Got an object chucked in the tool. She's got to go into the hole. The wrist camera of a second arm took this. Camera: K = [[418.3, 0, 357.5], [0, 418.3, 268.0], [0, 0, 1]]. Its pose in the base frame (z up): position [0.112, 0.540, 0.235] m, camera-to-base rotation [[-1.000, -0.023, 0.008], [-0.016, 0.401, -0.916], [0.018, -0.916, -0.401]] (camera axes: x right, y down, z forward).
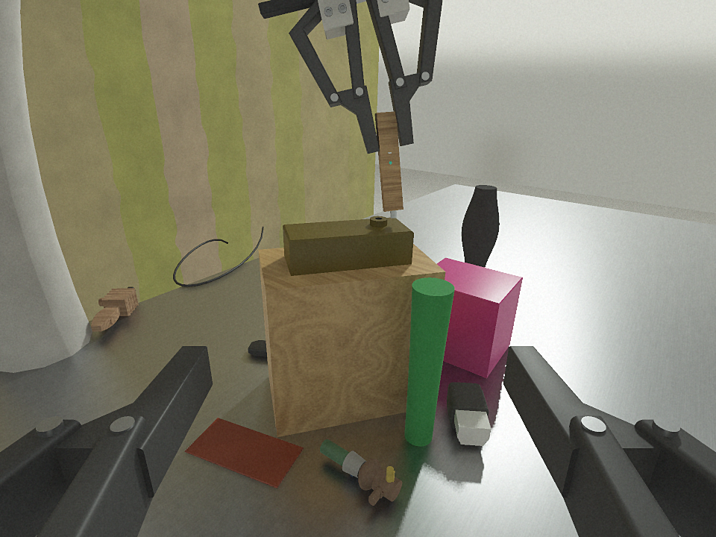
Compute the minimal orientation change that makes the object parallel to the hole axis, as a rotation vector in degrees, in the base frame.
[-11, -7, 0]

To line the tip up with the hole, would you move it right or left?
left

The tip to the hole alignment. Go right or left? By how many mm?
left, 10 mm

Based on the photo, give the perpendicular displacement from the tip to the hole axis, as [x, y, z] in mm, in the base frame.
[9.8, 0.6, 0.0]

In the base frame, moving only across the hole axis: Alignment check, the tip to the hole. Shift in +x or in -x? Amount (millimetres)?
+x, 10 mm

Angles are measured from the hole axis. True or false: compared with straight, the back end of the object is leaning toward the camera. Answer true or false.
false

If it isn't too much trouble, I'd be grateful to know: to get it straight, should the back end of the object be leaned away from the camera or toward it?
Toward
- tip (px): (393, 217)
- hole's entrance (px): (378, 218)
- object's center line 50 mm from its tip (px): (387, 137)
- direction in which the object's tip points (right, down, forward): [0.10, 0.97, 0.22]

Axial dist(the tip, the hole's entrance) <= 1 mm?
yes
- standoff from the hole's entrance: 1 mm
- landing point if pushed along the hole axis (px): (393, 218)
